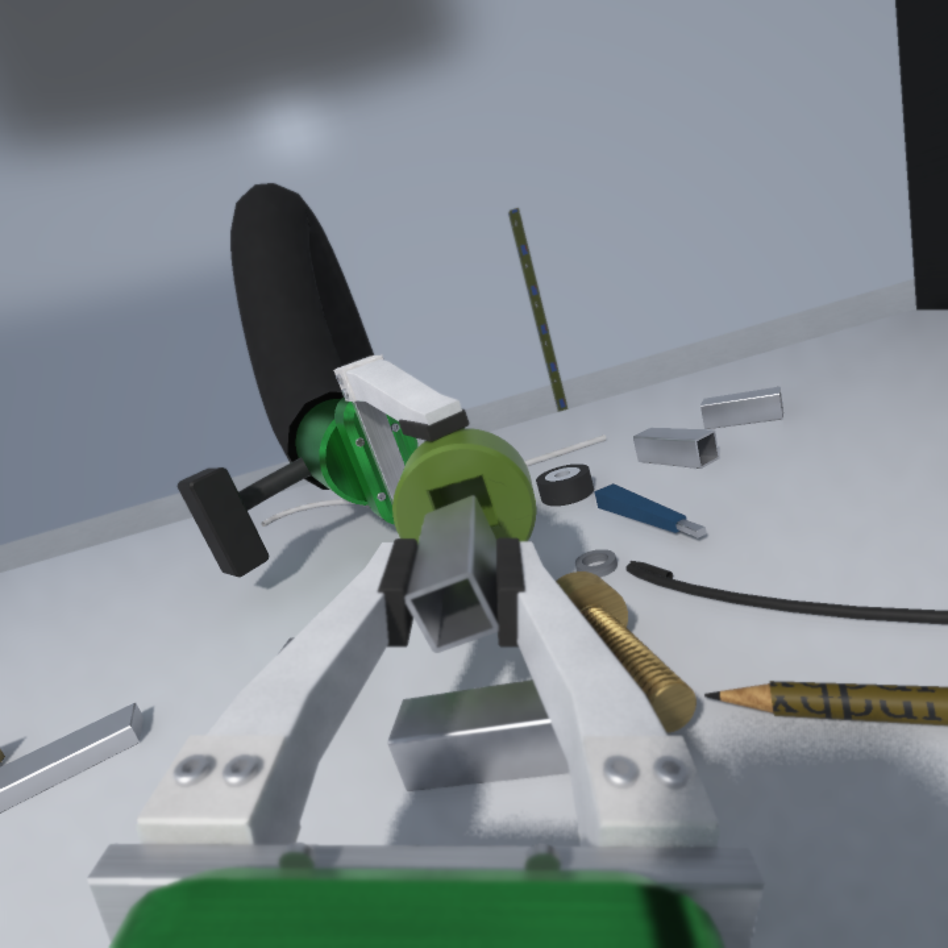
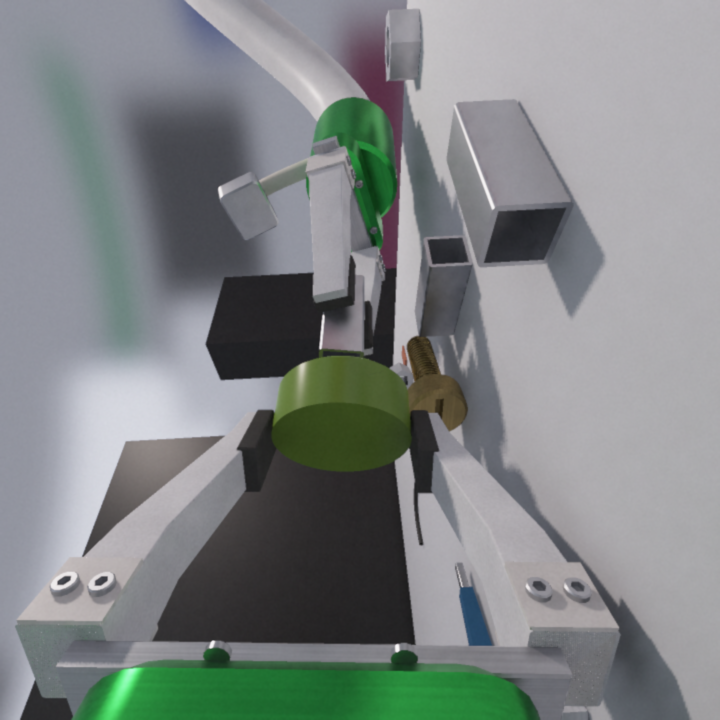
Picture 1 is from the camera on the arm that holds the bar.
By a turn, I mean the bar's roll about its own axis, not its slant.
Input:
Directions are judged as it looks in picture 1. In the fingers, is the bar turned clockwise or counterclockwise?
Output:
Counterclockwise
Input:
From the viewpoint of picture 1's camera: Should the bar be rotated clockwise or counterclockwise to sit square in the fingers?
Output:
Clockwise
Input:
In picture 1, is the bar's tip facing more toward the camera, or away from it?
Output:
Away
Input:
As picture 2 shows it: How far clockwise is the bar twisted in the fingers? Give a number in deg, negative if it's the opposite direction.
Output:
23
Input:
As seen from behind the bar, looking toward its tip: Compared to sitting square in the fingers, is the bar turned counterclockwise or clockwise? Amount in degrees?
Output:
Counterclockwise, 23°
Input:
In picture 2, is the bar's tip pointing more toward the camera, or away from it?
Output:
Toward
